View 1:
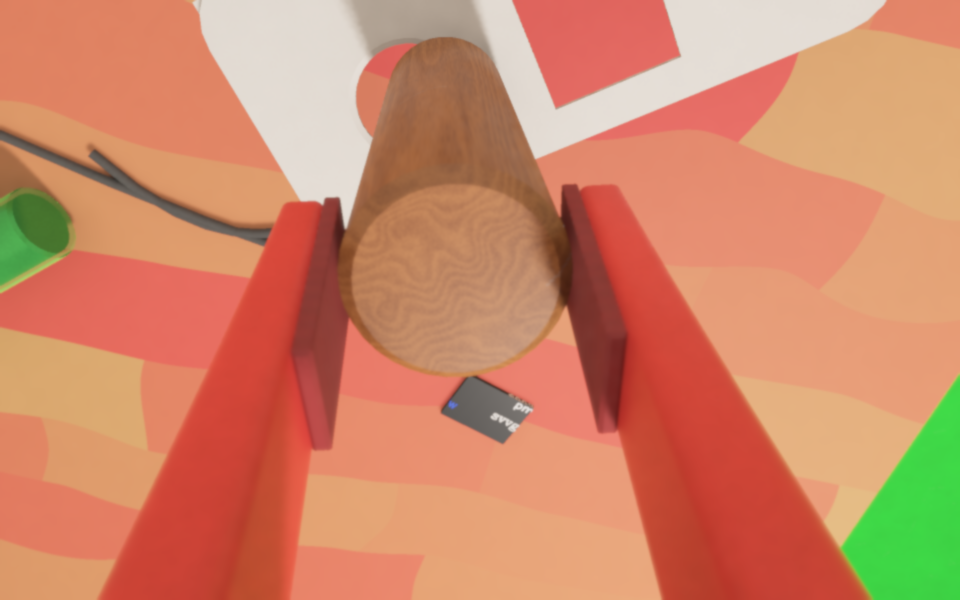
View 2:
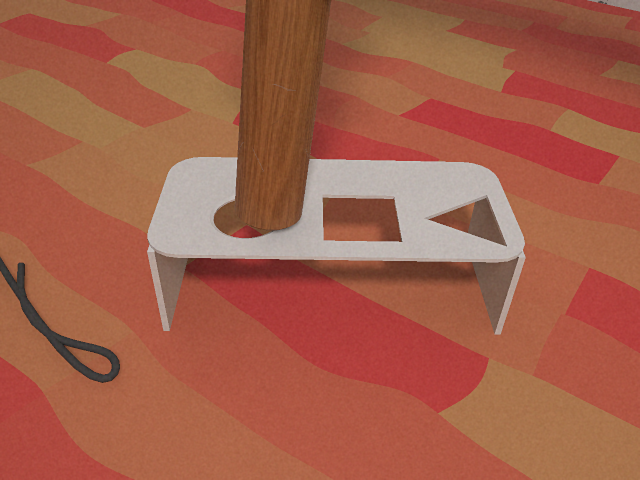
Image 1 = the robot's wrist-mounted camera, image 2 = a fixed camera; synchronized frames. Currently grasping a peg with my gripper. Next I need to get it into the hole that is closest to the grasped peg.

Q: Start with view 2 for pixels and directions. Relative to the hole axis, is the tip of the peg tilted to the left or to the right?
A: left
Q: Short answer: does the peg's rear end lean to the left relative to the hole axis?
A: no
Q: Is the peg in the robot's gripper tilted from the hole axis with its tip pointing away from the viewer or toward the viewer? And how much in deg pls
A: toward, 1.7°
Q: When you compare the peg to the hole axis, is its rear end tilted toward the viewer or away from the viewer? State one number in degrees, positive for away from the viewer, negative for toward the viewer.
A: 1.7
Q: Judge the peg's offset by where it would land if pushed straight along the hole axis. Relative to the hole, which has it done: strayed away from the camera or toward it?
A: toward
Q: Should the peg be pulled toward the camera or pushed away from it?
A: pushed
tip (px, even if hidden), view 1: (445, 95)
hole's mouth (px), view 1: (411, 103)
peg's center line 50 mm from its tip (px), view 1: (448, 145)
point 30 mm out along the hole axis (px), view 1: (398, 140)
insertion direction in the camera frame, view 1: [0.04, -0.50, 0.86]
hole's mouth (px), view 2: (247, 215)
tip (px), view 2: (268, 212)
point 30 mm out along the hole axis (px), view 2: (243, 159)
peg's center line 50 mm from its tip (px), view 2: (277, 112)
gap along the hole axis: 2.5 mm
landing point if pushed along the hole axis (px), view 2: (268, 217)
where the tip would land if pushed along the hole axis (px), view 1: (446, 93)
